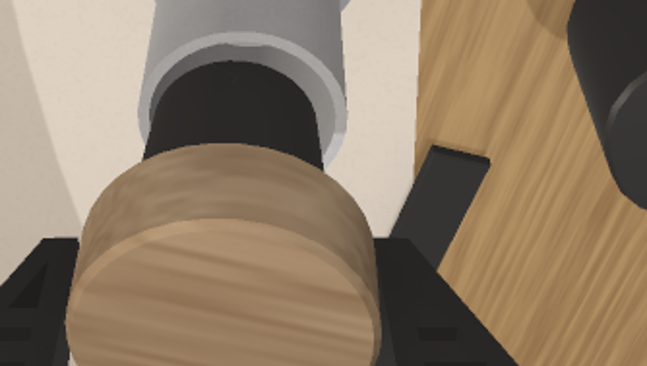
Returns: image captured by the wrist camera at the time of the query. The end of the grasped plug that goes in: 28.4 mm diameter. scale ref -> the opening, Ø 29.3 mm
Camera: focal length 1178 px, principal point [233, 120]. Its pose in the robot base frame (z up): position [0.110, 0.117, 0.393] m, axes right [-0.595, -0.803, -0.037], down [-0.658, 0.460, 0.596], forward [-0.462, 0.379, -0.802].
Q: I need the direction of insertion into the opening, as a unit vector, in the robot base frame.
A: [0.00, 0.00, -1.00]
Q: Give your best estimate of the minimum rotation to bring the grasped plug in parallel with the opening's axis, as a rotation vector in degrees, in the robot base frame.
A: [0, 0, 0]
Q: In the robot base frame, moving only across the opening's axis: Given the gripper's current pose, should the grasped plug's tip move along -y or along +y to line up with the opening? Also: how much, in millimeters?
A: -y, 1 mm
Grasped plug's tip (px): [235, 128]
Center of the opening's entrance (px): [242, 120]
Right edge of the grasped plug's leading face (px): [317, 133]
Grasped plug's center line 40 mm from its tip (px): [224, 316]
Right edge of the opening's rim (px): [335, 125]
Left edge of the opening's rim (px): [149, 115]
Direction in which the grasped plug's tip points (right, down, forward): [0.04, -0.60, 0.80]
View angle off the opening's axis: 36.6°
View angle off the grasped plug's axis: 37.1°
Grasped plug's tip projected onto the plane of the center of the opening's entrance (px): [235, 120]
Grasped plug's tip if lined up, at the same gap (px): [241, 128]
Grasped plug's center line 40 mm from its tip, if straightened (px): [224, 316]
